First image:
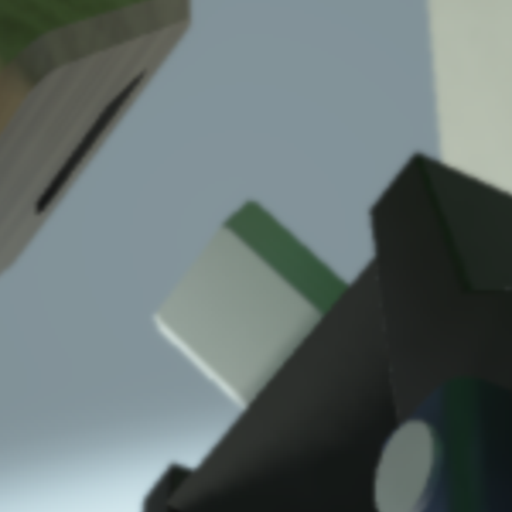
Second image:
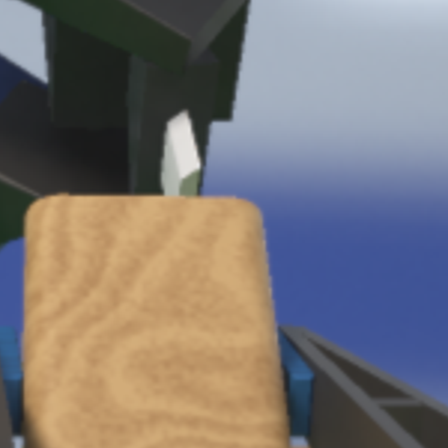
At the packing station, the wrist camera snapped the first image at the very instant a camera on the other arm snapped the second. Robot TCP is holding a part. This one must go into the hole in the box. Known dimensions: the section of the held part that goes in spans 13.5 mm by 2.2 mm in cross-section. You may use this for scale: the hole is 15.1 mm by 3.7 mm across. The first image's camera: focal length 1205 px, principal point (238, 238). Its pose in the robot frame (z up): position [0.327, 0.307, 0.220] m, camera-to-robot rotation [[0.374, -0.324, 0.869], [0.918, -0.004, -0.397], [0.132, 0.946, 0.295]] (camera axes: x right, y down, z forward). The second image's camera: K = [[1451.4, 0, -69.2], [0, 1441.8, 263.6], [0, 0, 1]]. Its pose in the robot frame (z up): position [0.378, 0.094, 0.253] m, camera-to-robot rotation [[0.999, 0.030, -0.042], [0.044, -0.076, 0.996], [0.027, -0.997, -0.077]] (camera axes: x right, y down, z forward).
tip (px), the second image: (185, 206)
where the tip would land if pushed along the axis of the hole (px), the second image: (192, 283)

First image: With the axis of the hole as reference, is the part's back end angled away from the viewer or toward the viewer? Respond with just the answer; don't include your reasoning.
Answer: toward

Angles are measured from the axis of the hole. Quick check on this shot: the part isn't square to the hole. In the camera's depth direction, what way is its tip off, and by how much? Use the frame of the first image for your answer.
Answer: Away from the camera, 6°
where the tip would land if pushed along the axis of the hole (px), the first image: (76, 156)
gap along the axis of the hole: 11.8 mm
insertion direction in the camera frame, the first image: [-0.73, -0.68, 0.06]
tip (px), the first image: (195, 266)
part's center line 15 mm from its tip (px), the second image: (166, 124)
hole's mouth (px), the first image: (83, 148)
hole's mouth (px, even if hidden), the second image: (192, 287)
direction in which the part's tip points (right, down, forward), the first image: [-0.73, -0.67, 0.17]
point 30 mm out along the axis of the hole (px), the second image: (177, 106)
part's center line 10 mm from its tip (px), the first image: (296, 360)
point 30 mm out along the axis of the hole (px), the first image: (387, 431)
